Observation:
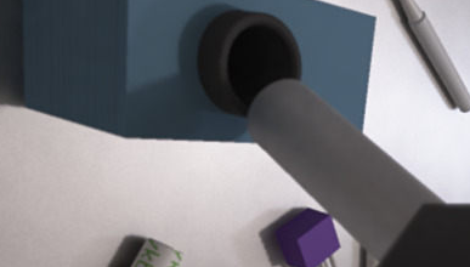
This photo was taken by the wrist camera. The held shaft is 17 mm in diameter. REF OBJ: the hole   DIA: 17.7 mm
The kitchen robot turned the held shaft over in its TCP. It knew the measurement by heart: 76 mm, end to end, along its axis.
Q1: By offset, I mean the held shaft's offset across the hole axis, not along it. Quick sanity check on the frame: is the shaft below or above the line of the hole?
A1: Below

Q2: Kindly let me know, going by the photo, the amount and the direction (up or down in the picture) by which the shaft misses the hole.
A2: Down, 9.1 mm

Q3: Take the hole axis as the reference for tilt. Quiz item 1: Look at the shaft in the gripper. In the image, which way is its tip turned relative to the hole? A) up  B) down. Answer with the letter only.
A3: A

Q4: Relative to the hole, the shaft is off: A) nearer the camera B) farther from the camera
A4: B

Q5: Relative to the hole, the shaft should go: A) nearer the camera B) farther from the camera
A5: A

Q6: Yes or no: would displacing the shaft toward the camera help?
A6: Yes

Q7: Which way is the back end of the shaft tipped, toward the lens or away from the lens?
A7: Toward the lens

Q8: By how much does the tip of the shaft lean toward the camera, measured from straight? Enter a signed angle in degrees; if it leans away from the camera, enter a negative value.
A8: -4°
